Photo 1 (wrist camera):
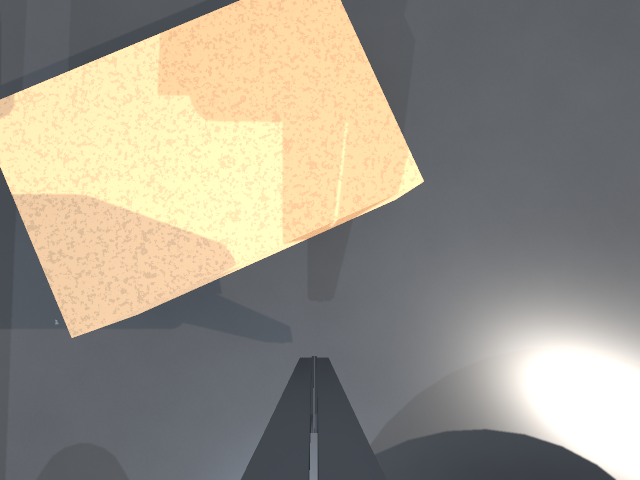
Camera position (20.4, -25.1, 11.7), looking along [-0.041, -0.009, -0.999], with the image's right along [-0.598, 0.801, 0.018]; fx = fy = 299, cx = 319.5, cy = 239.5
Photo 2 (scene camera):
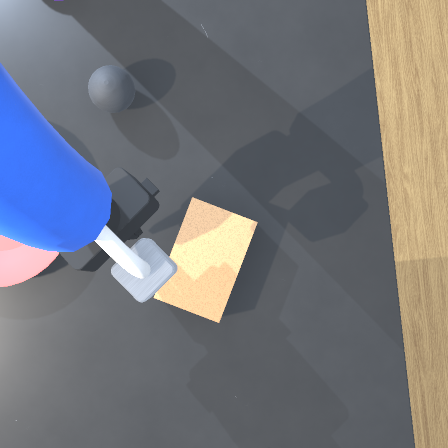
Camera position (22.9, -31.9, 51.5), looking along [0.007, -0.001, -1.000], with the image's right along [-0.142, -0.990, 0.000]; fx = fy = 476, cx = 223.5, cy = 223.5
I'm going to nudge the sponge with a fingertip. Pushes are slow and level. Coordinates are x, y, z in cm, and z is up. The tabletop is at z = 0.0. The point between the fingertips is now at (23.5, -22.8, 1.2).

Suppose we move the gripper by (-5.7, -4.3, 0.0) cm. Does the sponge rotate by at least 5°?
Yes

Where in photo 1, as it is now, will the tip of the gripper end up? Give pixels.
(313, 160)
